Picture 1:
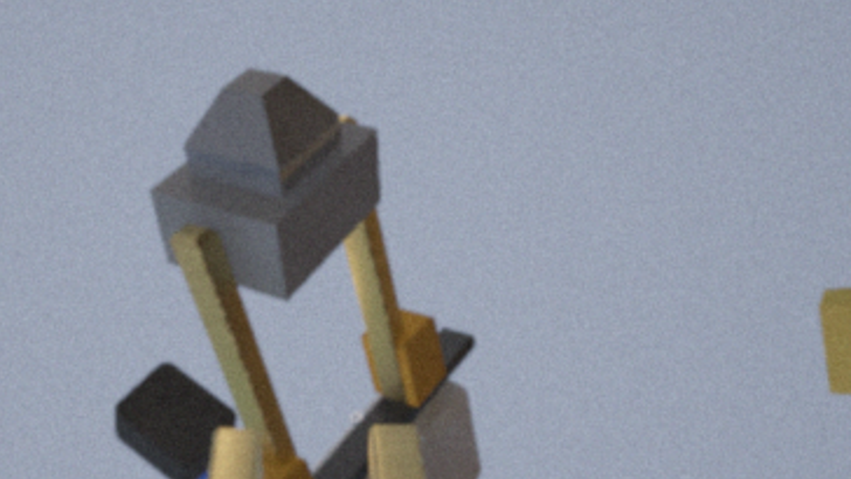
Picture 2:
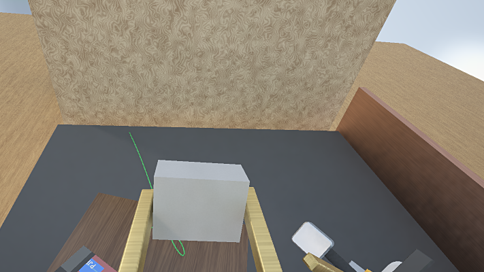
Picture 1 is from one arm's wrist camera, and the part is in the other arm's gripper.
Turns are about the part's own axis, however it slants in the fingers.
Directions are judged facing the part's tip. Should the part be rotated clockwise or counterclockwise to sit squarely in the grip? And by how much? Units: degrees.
6° clockwise
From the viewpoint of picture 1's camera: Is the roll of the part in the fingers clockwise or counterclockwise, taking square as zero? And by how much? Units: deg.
6° counterclockwise
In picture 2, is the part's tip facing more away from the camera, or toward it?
away
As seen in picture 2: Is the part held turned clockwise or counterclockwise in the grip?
clockwise
